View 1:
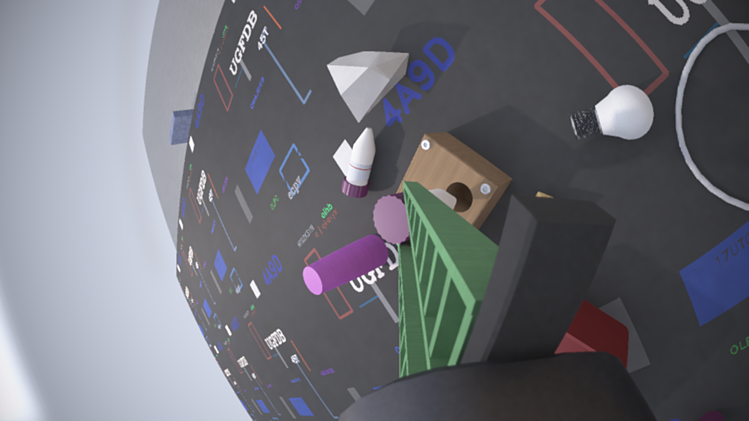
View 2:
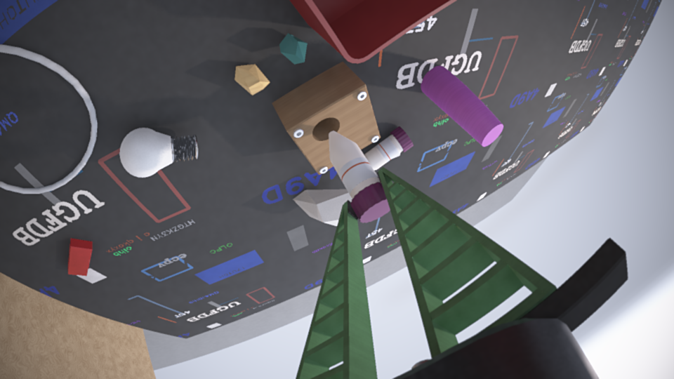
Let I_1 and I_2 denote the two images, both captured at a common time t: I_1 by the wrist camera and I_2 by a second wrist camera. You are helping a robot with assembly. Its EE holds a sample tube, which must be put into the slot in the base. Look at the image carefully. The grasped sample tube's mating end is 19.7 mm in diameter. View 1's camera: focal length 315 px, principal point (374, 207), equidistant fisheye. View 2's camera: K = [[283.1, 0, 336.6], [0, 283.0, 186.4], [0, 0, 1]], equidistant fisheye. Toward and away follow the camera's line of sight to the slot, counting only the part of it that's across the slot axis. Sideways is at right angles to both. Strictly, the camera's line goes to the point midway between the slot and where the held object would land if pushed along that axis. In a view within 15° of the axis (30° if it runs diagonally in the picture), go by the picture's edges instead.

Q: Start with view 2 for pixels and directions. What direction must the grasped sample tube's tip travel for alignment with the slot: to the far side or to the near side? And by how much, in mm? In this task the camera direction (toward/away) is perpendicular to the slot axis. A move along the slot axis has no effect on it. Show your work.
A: View 2: leading end at (332, 133), slot at (326, 129)
View 1: leading end at (453, 200), slot at (458, 197)
Let g be the gap along the axis, d the offset away from view 2's camera, and s the offset to the right in view 2
s ≈ 1.6 mm
In view 2 it looks 4.4 mm out along the axis: 0.76 g + 0.65 d = 4.4
In view 1 it looks 0.2 mm across the axis (down is positive): -0.82 d + 0.57 s = 0.2
Solving: g = 5.0 mm, d = 0.9 mm
Final answer: near side, 0.9 mm
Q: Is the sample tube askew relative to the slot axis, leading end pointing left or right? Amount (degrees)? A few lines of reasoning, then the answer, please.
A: Leading end at (332, 133)
50 mm back along its center line: (368, 193)
If it were straight, that would be at (370, 190)
The difference has a component of 2.9 px left
At about 1.74 px/mm, that's 2.9 / 1.74 = 1.7 mm
Its rear end leans asin(1.7 / 50) = 2° that way, so its leading end points right
Final answer: right, 2°
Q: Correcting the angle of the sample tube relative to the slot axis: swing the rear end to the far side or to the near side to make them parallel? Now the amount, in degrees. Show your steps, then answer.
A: If it were straight, the sample tube would be seen about 51° from end-on
It's seen about 54° from end-on
Its rear end leans 54 - 51 = 3° to the far side, so its leading end points to the near side
Final answer: near side, 3°
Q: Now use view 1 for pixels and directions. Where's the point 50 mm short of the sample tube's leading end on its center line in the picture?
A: (406, 215)
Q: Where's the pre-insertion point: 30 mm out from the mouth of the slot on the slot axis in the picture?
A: (435, 208)
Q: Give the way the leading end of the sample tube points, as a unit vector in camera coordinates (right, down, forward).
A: [0.68, -0.17, 0.71]
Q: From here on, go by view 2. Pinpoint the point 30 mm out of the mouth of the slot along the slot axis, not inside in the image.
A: (347, 160)
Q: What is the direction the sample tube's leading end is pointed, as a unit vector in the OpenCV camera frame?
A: [-0.43, -0.78, 0.45]
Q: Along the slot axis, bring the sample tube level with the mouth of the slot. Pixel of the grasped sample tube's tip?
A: (328, 128)
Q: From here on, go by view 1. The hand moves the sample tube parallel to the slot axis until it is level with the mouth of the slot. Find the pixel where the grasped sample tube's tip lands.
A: (456, 198)
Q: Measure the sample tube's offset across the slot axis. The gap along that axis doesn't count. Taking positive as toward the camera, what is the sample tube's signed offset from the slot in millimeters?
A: -1.8 mm
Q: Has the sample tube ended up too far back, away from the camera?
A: Yes
